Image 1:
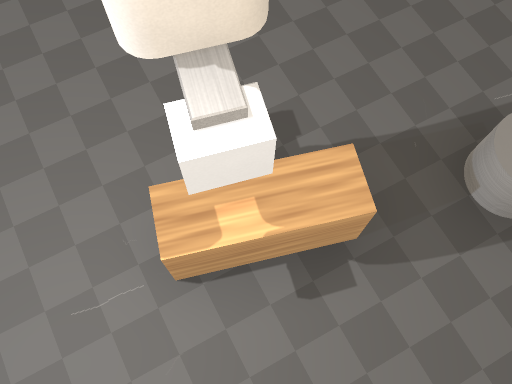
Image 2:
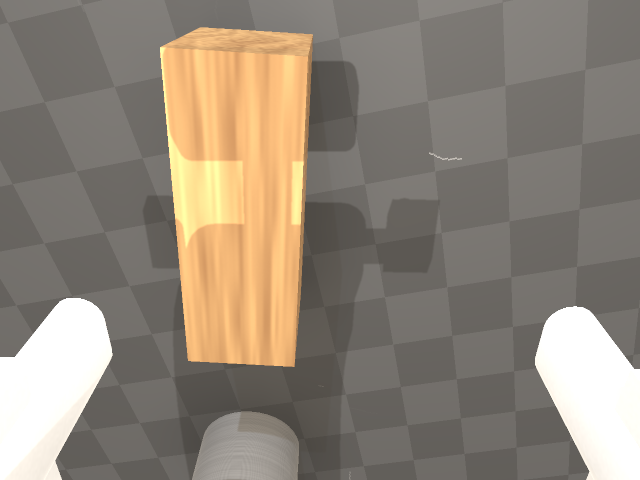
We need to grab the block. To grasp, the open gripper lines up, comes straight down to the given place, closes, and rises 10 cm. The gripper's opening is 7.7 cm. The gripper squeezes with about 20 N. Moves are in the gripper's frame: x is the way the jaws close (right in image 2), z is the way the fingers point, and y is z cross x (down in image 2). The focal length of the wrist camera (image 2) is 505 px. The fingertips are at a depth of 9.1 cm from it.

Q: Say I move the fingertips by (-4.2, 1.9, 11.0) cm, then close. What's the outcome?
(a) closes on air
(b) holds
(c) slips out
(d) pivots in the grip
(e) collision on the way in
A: b

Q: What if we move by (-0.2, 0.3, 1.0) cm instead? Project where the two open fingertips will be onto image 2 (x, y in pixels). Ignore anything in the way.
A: (121, 311) and (507, 318)

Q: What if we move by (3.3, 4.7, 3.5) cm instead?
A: (304, 385) and (575, 391)

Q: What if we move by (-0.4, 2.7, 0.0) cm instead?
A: (113, 433) and (487, 441)
